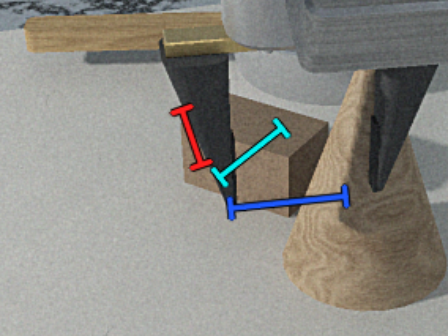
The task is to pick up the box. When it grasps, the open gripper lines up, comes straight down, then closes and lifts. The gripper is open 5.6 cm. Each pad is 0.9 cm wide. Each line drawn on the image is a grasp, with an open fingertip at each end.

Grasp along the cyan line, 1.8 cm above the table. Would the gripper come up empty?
No.
